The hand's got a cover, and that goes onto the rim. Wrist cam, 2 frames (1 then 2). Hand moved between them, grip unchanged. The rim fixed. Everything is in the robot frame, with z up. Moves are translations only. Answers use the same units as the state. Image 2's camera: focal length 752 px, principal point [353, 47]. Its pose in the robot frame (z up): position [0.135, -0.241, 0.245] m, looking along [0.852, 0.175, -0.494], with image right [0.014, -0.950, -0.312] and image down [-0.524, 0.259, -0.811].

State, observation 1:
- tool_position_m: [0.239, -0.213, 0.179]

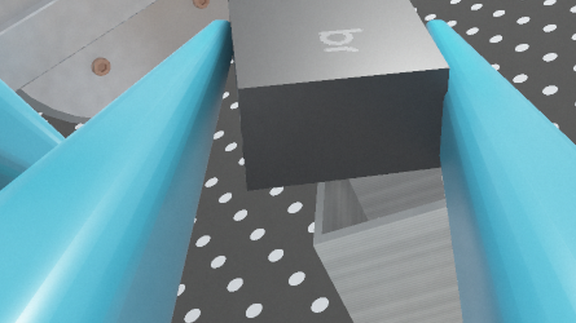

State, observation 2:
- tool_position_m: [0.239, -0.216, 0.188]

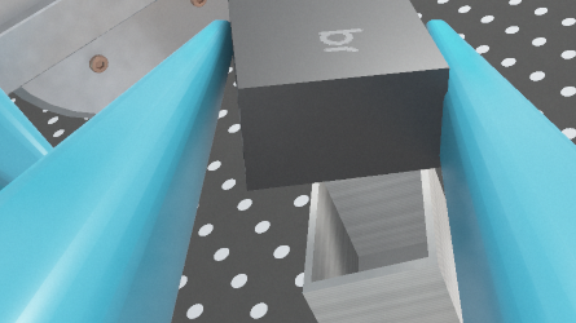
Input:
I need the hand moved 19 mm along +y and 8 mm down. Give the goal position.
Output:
[0.239, -0.197, 0.180]

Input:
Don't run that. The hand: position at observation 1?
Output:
[0.239, -0.213, 0.179]
